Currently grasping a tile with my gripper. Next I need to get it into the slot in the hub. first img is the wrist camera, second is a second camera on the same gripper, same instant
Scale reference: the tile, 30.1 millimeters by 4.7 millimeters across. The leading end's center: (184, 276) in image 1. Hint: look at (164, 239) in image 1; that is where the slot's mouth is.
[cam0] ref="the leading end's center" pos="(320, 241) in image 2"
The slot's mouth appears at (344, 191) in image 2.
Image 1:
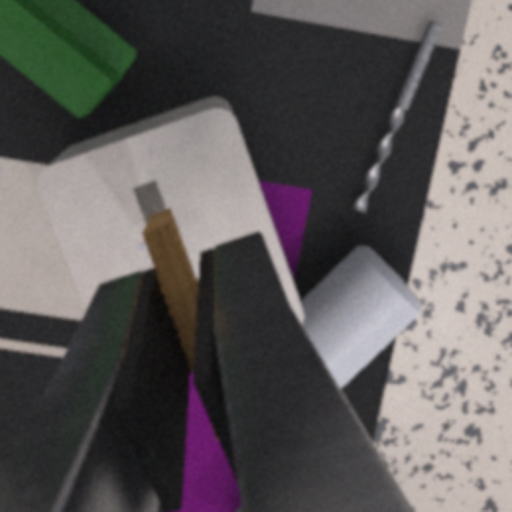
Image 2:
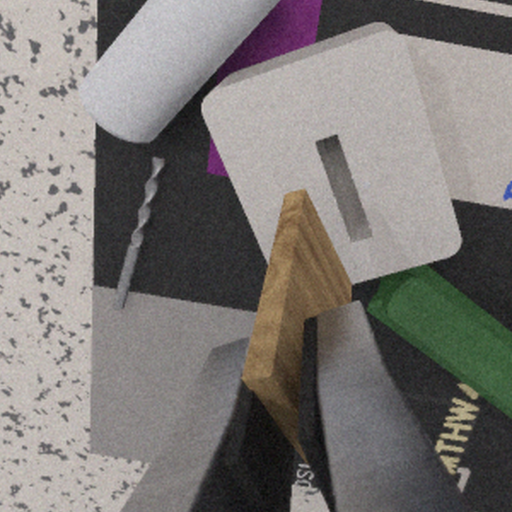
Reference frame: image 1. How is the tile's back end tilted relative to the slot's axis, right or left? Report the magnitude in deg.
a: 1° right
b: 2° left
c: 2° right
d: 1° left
c

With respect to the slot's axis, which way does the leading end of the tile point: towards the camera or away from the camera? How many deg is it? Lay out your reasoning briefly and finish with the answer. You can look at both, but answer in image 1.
Leading end at (184, 276)
30 mm back along its center line: (190, 306)
If it were straight, that would be at (179, 354)
The difference has a component of 44.7 px towards the camera
At about 5.73 px/mm, that's 44.7 / 5.73 = 7.8 mm
Its back end leans asin(7.8 / 30) = 15° that way, so its leading end points away from the camera
Final answer: Away, 15°

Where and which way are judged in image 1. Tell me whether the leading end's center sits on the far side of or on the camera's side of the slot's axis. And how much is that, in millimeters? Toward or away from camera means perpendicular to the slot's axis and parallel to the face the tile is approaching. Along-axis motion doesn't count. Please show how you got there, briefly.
Image 1: leading end at (184, 276), slot at (164, 239)
Image 2: leading end at (320, 241), slot at (344, 191)
Let g be the gap along the axis, d the offset away from image 1's camera, and s the offset to the right in image 1
s ≈ 5.6 mm
In image 1 it looks 7.1 mm out along the axis: 0.36 g + 0.93 d - 0.05 s = 7.1
In image 2 it looks 11.0 mm out along the axis: 0.39 g - 0.91 d - 0.16 s = 11.0
Solving: g = 25.8 mm, d = -2.0 mm
Final answer: Camera's side, 2.0 mm

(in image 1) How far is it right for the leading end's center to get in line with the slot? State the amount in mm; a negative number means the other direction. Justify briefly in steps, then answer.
Leading end at (184, 276), slot at (164, 239)
Gap along the axis ≈ 26.1 mm
Pushed straight in, it lands at (186, 234)
Its miss has a component of 21.4 px right
Scale that way ≈ 3.79 px/mm
Offset = 21.4 / 3.79 = 5.6 mm
Final answer: -5.6

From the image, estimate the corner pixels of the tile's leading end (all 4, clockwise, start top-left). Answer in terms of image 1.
(150, 215), (170, 207), (219, 339), (198, 348)

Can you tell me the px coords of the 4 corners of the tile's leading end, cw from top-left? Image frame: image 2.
(284, 193), (305, 187), (352, 283), (333, 286)

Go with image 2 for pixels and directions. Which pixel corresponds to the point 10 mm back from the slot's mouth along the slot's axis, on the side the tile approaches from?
(345, 206)

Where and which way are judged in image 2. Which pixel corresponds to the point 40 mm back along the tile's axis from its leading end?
(299, 408)

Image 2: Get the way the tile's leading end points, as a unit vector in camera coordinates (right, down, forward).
[0.09, -0.59, 0.80]

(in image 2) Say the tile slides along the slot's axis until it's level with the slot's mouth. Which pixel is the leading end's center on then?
(323, 195)

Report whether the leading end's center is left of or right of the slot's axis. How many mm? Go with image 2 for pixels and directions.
Left, 5.8 mm

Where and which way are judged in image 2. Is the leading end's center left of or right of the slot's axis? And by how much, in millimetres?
Left, 5.8 mm
